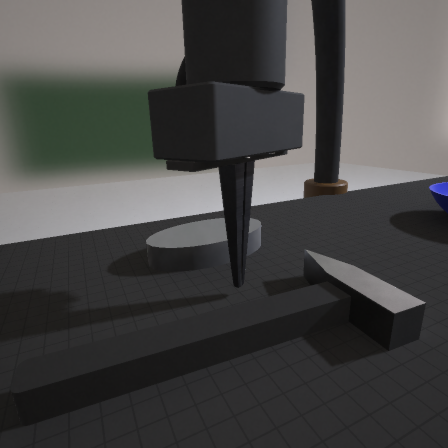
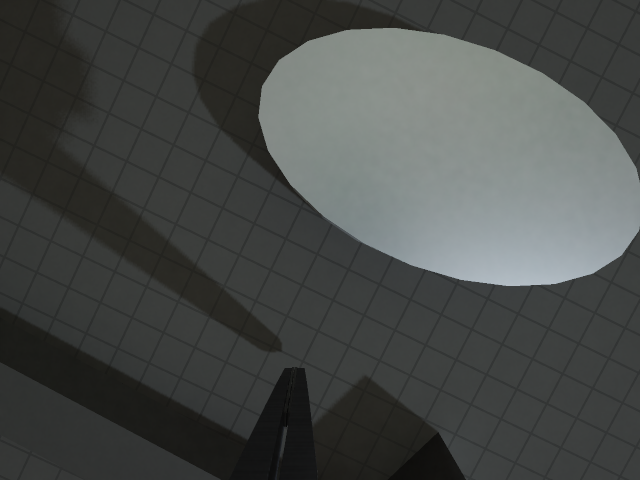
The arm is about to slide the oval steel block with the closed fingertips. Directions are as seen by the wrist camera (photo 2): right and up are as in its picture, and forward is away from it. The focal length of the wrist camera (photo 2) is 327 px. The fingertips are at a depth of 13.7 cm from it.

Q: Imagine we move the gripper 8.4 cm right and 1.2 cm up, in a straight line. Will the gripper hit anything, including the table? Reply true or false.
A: false
